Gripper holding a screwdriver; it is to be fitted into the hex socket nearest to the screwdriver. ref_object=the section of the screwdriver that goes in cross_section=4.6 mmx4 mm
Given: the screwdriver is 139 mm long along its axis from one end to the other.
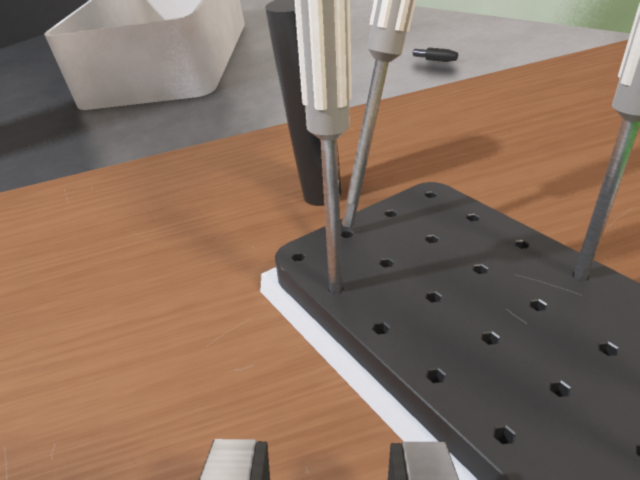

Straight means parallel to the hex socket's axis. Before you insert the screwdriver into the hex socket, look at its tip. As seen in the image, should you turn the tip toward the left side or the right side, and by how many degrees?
The right side, 12 degrees
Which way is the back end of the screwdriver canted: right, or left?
It's canted right.
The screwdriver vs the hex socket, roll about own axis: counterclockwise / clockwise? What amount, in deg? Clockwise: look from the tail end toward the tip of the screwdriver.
Can't tell exactly from this view: probably between 42° clockwise and 7° clockwise. A closer look or another angle would help.
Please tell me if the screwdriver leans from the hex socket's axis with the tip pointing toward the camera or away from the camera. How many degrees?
toward, 10°
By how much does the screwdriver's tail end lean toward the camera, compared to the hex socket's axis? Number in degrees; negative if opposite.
-10
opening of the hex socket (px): [346, 233]
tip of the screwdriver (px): [347, 225]
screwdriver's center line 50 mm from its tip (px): [375, 94]
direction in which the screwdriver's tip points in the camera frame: [-0.16, 0.88, 0.45]
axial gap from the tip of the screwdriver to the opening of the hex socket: 3.4 mm
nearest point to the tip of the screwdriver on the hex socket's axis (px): [346, 226]
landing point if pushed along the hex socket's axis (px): [347, 233]
